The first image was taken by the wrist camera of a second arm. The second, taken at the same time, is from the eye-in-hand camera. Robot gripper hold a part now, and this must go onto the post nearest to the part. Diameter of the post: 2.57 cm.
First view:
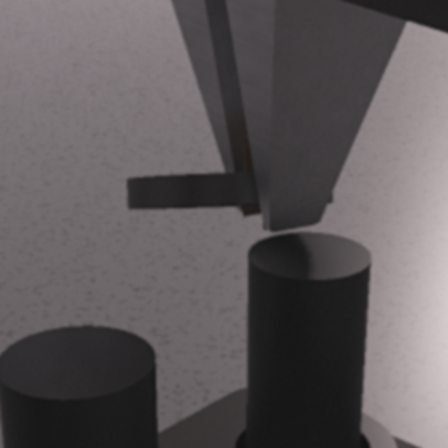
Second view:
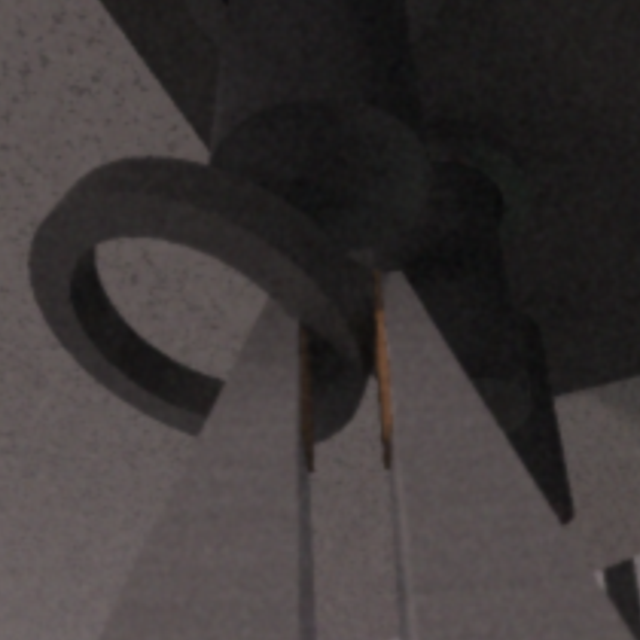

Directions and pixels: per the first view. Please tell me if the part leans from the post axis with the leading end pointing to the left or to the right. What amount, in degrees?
Right, 3°
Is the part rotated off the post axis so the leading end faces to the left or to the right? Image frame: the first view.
Right
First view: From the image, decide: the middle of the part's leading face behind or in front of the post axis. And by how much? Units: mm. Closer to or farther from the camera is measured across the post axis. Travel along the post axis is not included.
Behind, 6.9 mm
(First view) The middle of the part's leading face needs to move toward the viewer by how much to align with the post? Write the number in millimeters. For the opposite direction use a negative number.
6.9
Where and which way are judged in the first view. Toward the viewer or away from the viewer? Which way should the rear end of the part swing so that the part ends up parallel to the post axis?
Toward
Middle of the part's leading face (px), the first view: (231, 206)
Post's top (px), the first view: (309, 254)
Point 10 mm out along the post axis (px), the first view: (311, 209)
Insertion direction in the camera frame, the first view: [-0.05, 0.91, 0.41]
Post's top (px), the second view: (319, 184)
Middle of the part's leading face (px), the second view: (207, 300)
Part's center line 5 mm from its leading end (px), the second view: (190, 330)
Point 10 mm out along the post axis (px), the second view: (321, 251)
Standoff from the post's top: 7.6 mm
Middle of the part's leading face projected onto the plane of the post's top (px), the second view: (211, 252)
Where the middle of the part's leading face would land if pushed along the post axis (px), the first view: (231, 240)
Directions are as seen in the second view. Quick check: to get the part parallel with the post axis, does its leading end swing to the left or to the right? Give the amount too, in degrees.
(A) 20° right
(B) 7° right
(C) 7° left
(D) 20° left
D
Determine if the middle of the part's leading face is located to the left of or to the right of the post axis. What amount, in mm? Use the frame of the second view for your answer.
Left, 12.7 mm
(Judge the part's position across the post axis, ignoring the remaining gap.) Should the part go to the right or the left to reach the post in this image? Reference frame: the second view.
The right
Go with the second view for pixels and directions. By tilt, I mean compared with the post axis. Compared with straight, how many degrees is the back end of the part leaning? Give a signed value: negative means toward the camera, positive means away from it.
-5°
